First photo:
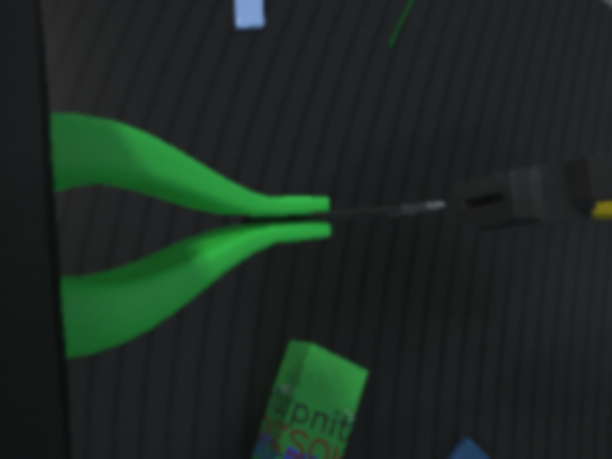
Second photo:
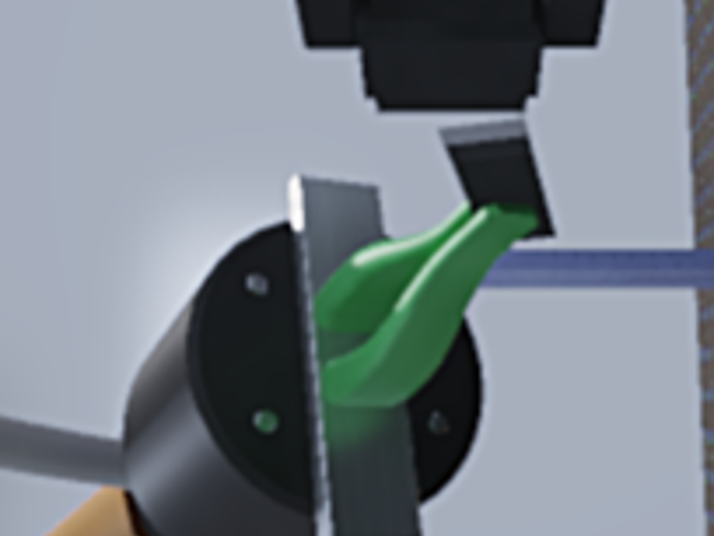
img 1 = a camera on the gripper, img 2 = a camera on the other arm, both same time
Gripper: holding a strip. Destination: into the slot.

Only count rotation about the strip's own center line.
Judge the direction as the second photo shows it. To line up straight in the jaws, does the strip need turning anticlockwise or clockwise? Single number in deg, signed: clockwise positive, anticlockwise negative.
-7.0
